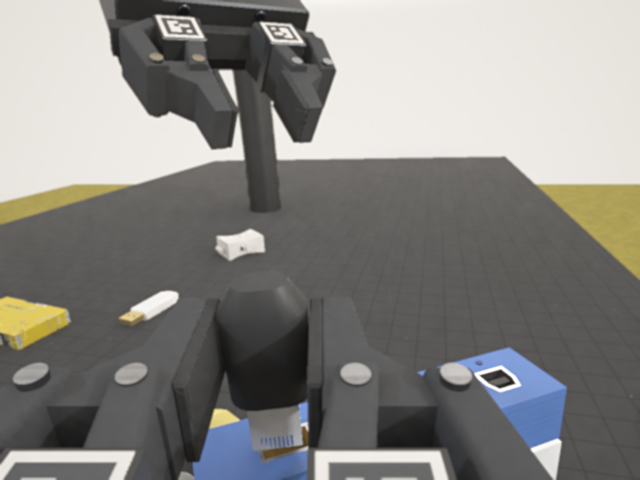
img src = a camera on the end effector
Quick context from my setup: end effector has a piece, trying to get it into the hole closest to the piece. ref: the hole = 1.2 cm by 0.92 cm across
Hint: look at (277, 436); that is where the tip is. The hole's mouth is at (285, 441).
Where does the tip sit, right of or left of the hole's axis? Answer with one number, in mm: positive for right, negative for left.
-1.8

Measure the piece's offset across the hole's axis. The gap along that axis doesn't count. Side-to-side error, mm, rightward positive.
-1.8 mm

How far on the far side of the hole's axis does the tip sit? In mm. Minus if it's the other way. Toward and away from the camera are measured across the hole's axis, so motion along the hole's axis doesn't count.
-0.3

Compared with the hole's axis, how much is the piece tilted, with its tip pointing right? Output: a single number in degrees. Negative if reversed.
+1

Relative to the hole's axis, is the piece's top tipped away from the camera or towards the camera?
Towards

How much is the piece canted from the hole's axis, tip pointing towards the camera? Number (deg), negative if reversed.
-8

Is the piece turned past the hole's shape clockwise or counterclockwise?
clockwise
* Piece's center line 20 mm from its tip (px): (270, 373)
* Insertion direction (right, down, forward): [0.05, 0.95, 0.31]
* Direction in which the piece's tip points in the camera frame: [0.04, 0.90, 0.43]
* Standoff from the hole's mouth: 2.1 mm
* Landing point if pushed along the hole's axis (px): (278, 443)
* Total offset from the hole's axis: 1.9 mm
